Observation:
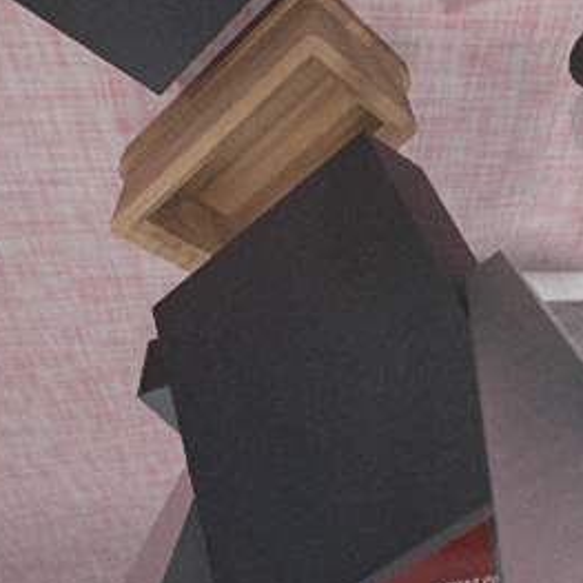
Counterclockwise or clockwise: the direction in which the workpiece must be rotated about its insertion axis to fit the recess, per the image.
counterclockwise
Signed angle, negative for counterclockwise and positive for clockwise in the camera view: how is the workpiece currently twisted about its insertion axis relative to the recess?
3°
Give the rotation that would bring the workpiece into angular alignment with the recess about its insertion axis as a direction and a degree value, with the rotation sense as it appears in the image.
anticlockwise 3 deg
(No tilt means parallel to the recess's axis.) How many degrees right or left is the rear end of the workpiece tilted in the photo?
17° right.
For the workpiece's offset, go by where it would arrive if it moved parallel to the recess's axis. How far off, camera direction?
2.7 mm too close to the camera.
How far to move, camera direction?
2.7 mm away from the camera.
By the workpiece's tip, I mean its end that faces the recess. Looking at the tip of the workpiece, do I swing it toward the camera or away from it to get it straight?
Away
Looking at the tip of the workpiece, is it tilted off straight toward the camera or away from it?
Toward
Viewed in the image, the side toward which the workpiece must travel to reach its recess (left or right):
Left
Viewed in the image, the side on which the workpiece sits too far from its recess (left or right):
Right
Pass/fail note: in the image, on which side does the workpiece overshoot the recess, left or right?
Right
